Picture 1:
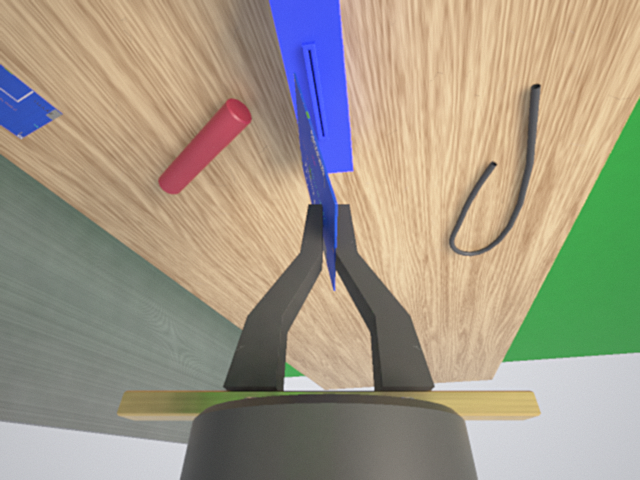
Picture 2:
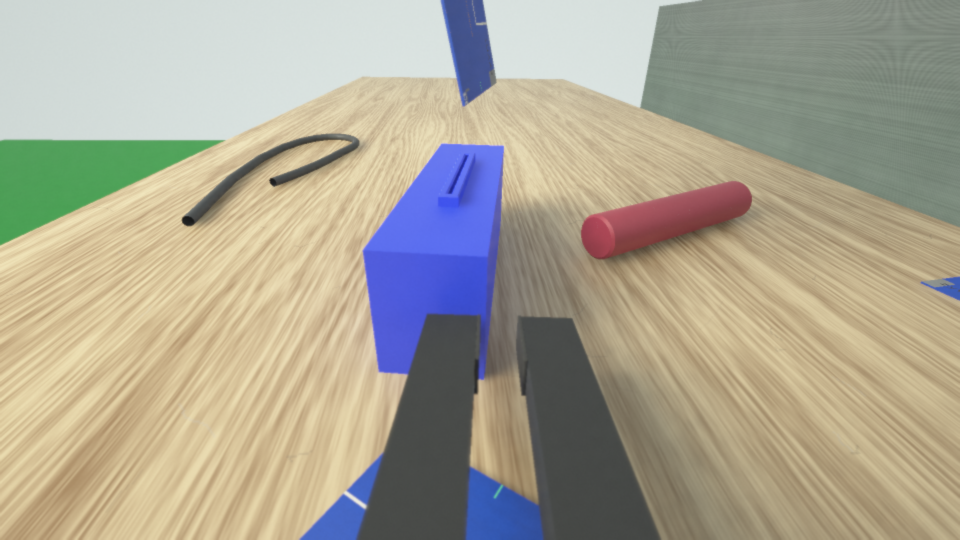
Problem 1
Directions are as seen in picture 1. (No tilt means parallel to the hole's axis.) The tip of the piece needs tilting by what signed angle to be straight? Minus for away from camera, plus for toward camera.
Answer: +3.3°
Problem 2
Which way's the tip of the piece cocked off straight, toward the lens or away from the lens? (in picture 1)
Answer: Away
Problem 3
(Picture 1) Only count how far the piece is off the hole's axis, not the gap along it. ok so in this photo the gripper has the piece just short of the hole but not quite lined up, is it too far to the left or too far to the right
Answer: too far to the left
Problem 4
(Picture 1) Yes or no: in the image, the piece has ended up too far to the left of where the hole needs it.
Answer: Yes
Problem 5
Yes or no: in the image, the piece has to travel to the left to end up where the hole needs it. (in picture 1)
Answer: No
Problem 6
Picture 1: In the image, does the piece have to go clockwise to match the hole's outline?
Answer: No.
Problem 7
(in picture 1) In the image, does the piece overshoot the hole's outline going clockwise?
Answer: Yes.
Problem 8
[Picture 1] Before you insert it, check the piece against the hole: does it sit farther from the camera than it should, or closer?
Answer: Closer
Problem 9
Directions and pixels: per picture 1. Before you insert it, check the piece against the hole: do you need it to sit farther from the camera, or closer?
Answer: Farther
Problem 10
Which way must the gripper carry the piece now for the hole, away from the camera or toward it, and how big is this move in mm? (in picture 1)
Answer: Away from the camera, 1 mm.
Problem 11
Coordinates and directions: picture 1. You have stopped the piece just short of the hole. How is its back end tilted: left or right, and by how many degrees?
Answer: Right, 11.9°
